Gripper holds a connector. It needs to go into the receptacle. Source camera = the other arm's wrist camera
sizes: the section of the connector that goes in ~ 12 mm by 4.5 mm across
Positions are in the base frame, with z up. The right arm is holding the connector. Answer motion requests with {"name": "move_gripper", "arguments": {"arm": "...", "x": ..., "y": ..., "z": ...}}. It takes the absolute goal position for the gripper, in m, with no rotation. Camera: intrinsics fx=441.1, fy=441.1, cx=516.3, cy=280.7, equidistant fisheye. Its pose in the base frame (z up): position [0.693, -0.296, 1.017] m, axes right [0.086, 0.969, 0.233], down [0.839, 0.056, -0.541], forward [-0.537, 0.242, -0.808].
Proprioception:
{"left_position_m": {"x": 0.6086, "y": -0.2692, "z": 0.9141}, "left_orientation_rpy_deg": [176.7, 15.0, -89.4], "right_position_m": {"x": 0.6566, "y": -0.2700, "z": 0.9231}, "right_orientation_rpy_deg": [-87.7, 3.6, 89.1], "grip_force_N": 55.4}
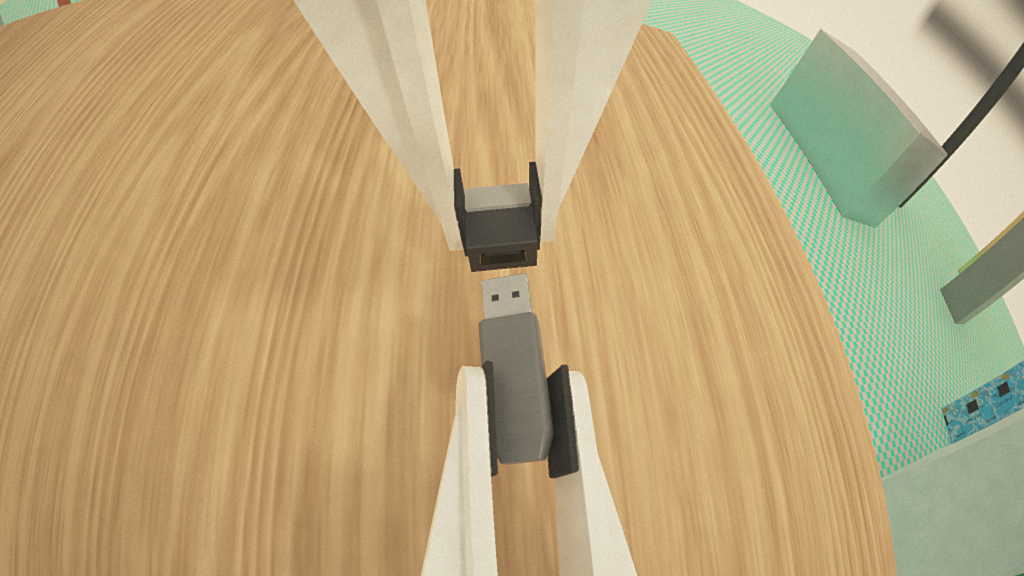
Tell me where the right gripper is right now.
{"x": 0.6566, "y": -0.2700, "z": 0.9231}
